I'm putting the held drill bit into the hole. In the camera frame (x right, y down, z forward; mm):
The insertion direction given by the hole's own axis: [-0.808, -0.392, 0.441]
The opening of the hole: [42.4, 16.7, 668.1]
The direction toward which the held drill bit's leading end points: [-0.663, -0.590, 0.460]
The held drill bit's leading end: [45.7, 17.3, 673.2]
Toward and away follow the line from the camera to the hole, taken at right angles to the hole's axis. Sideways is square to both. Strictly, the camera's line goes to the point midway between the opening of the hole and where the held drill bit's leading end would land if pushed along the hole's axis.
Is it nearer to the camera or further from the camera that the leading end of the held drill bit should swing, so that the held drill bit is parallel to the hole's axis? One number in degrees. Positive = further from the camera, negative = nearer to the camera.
-2.2

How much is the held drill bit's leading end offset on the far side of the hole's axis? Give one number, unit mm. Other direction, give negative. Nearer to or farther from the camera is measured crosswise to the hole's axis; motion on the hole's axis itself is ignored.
+6.0

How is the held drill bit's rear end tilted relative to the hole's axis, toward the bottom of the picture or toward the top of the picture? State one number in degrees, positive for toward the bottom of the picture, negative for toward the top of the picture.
+14.0
